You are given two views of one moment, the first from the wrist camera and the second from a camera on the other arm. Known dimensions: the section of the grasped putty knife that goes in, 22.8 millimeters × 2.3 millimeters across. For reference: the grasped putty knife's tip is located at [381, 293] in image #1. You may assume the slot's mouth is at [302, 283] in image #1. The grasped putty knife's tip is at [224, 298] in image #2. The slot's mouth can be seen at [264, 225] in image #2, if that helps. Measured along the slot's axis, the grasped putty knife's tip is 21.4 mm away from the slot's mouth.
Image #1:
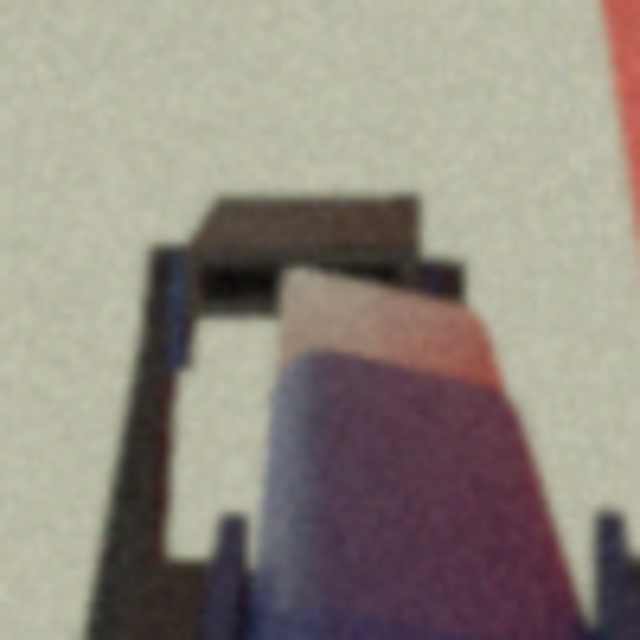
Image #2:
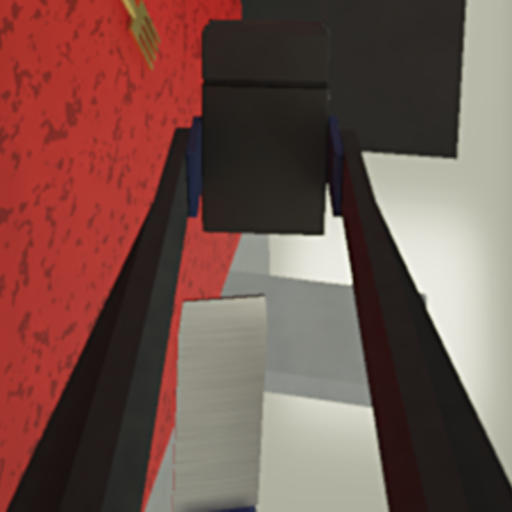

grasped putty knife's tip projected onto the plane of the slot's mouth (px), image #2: [224, 219]
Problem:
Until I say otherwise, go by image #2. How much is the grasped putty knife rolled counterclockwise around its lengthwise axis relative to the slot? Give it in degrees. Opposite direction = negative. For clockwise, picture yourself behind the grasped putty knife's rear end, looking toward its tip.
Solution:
-14
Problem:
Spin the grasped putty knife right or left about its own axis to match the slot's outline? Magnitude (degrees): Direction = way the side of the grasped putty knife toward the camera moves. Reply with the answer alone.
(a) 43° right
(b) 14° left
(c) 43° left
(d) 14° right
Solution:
b
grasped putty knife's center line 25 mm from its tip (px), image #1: [386, 339]
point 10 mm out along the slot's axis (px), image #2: [263, 263]
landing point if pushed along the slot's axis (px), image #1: [384, 263]
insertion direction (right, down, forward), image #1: [-0.01, -0.05, 1.00]
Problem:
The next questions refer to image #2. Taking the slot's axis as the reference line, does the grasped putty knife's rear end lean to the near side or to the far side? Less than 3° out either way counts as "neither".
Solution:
neither
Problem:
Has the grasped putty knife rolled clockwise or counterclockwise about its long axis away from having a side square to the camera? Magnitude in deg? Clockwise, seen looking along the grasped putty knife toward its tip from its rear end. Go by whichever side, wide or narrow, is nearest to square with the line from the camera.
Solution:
9° clockwise
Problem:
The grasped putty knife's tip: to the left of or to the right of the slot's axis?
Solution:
left
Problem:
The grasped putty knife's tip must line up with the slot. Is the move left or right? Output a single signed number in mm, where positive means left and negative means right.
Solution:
-10.0
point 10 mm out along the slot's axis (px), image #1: [297, 297]
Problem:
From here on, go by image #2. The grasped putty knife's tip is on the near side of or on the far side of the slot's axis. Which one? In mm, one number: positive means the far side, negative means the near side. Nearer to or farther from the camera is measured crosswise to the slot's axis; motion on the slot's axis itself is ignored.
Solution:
3.2
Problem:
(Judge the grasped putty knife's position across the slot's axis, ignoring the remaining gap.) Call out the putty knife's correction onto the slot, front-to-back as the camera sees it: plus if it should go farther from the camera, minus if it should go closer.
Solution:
-3.2 mm
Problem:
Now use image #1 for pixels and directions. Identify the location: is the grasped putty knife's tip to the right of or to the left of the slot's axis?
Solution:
right
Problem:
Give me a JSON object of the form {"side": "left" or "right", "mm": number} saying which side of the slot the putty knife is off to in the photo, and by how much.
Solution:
{"side": "right", "mm": 10.2}
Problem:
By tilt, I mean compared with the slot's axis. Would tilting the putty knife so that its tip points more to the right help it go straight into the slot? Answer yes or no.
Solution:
yes
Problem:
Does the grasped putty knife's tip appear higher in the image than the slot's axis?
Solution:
yes
